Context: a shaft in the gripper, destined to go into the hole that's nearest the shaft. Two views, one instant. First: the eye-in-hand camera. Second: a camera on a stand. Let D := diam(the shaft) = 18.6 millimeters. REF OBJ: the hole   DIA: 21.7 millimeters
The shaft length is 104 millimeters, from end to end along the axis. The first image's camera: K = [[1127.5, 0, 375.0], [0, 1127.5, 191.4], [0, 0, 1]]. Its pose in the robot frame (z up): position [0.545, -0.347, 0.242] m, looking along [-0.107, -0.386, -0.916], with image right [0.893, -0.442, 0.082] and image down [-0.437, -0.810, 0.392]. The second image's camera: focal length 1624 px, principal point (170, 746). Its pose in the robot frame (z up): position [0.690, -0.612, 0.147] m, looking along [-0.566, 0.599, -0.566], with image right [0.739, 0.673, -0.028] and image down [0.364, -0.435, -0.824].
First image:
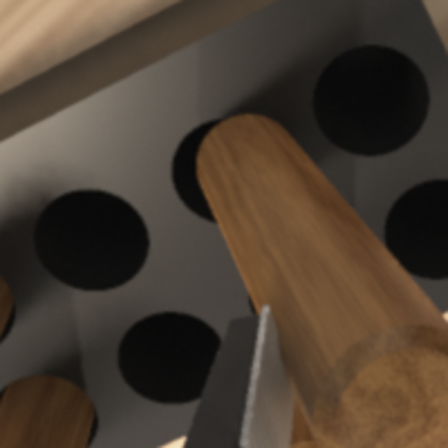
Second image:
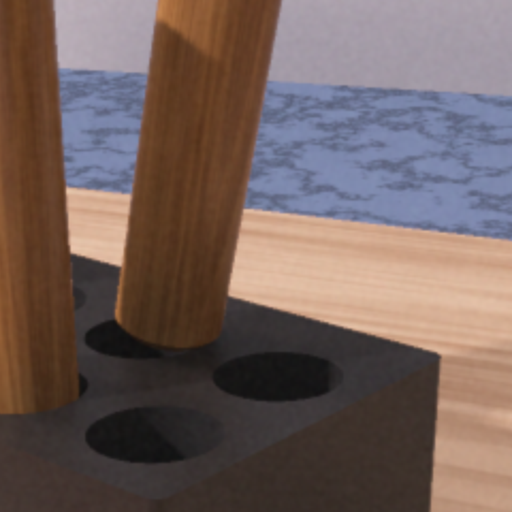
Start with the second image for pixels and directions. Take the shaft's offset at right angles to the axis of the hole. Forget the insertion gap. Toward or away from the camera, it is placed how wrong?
Too much toward the camera

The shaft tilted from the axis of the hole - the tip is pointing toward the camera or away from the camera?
Away

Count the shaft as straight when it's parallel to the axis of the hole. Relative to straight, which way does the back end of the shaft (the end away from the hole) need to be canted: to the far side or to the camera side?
Far side
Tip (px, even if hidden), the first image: (246, 161)
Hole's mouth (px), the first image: (229, 172)
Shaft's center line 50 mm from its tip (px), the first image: (299, 246)
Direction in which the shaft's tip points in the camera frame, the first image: [-0.26, -0.27, 0.93]
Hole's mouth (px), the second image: (145, 336)
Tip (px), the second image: (167, 329)
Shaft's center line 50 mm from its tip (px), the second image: (214, 33)
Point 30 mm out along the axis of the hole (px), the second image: (139, 159)
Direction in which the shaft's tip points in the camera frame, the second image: [-0.15, 0.74, 0.66]
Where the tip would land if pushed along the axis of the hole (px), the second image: (167, 339)
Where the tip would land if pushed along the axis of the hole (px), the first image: (246, 158)

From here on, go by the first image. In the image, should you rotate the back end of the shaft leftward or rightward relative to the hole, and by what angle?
Leftward, 10°

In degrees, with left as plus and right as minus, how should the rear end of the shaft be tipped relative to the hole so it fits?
+10°
